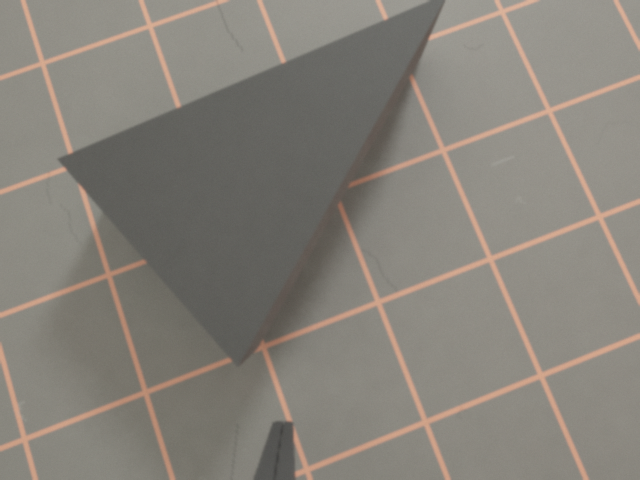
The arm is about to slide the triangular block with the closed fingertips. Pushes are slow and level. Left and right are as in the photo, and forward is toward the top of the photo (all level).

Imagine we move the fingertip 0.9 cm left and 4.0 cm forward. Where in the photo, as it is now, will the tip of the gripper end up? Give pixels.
(253, 277)

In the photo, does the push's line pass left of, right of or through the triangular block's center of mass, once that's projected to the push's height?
Left of it

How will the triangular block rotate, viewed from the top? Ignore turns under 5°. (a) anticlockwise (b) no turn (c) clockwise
c

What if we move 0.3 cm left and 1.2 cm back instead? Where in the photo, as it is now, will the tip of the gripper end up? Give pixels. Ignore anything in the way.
(271, 478)
